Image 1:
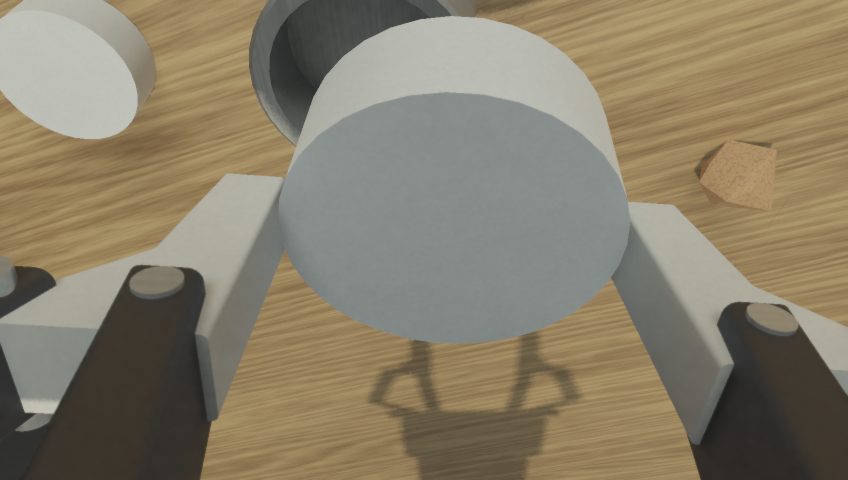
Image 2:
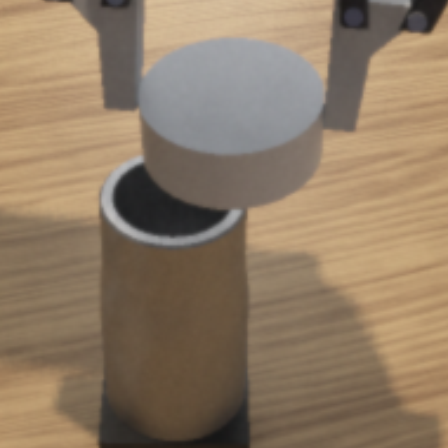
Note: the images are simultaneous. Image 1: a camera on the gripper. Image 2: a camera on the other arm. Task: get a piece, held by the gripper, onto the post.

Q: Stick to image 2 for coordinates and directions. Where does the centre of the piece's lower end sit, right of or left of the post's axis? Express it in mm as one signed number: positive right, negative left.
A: 15.7
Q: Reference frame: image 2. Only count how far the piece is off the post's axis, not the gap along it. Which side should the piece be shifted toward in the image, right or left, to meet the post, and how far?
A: Left, 15.7 mm
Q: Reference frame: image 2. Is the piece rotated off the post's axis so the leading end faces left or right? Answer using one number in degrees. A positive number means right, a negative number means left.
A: 3
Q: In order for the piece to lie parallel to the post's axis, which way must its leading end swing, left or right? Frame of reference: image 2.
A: left
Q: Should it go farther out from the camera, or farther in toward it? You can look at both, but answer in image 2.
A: Farther out from the camera, 3.2 mm.
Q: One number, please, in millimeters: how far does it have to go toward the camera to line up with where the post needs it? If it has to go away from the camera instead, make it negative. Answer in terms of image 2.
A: -3.2 mm
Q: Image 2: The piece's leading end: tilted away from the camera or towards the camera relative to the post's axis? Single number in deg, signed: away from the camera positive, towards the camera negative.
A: 2
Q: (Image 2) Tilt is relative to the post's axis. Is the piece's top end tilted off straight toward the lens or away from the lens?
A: Toward the lens, 2 degrees.
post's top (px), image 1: (364, 83)
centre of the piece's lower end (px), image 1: (455, 159)
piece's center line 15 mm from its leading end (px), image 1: (452, 225)
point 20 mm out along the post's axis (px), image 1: (353, 147)
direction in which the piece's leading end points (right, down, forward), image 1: [0.05, -0.72, 0.70]
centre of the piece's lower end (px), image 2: (232, 148)
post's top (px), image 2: (173, 195)
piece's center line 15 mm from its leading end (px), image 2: (231, 103)
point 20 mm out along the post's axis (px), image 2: (172, 138)
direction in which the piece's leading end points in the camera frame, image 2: [0.00, 0.78, 0.62]
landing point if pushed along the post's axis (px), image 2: (230, 204)
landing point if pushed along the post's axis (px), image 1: (453, 95)
